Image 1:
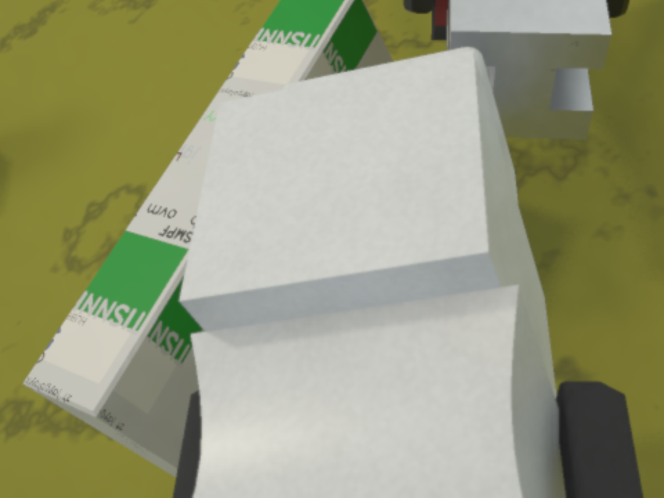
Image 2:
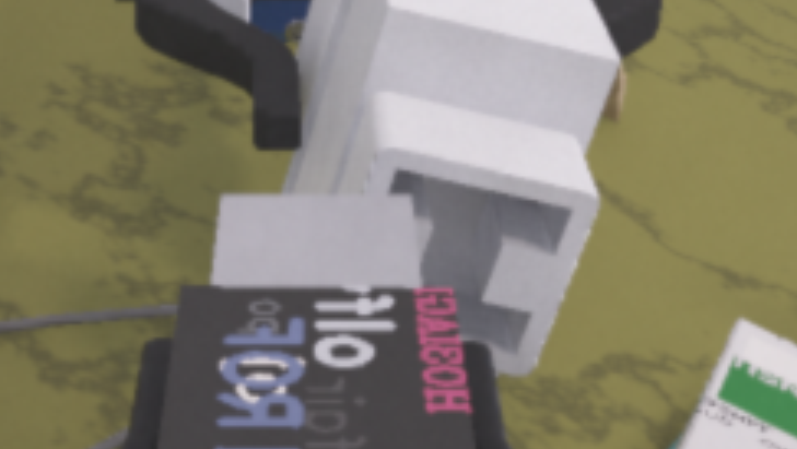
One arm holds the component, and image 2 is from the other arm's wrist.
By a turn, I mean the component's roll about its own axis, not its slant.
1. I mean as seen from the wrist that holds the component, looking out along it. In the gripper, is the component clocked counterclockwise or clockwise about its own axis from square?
Counterclockwise
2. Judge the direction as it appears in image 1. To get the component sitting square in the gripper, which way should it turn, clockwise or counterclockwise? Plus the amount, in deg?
Clockwise, 15 deg
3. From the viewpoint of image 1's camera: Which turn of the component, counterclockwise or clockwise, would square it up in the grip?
Clockwise
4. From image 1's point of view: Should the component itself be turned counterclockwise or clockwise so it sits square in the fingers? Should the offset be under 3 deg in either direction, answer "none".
Clockwise
